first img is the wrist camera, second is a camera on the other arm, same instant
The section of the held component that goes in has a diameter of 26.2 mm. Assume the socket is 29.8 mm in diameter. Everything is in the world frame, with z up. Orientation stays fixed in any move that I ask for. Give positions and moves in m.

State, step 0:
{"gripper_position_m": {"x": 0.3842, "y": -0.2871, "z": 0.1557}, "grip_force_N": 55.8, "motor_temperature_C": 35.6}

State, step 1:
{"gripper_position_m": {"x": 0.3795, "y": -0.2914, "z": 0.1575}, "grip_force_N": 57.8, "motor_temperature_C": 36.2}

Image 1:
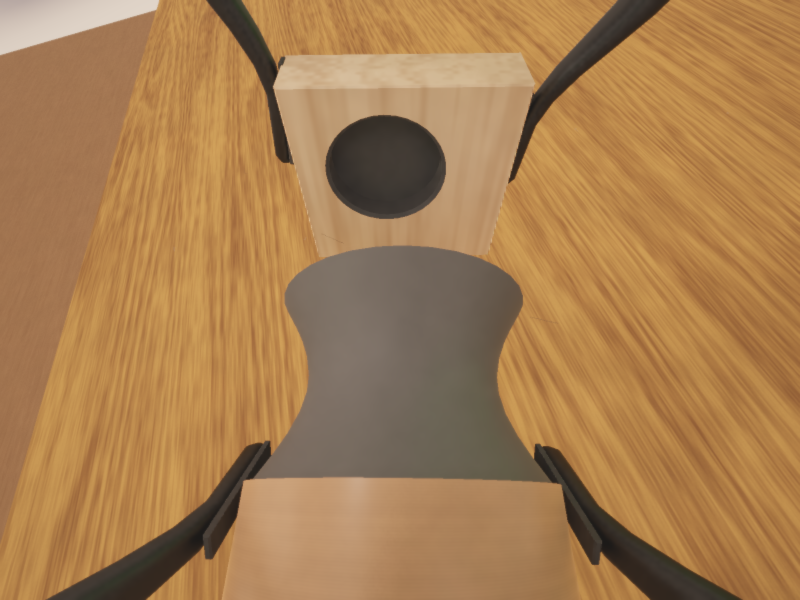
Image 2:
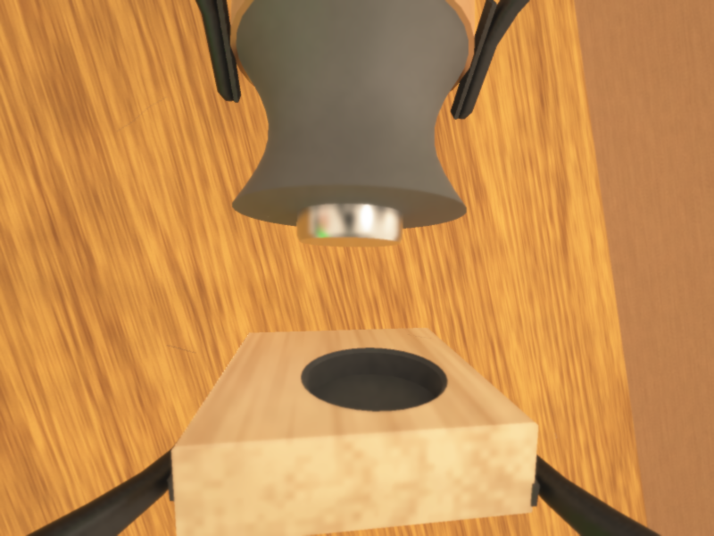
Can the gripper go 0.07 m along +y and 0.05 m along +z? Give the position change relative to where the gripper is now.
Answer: {"x": 0.0000, "y": 0.0700, "z": 0.0500}
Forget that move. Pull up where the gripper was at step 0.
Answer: {"x": 0.3842, "y": -0.2871, "z": 0.1557}
